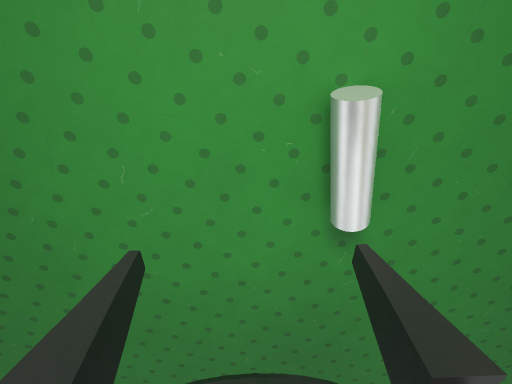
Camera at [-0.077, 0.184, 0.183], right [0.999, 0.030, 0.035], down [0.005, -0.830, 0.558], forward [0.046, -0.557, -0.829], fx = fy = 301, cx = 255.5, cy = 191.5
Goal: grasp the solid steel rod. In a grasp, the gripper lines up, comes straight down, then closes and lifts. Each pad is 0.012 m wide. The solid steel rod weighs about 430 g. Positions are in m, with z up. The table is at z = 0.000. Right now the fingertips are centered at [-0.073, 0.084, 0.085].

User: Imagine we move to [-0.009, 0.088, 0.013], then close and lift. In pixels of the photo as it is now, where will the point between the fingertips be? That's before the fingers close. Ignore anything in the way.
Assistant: [345, 169]

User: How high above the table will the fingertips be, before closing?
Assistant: 0.013 m

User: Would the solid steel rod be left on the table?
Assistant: No.
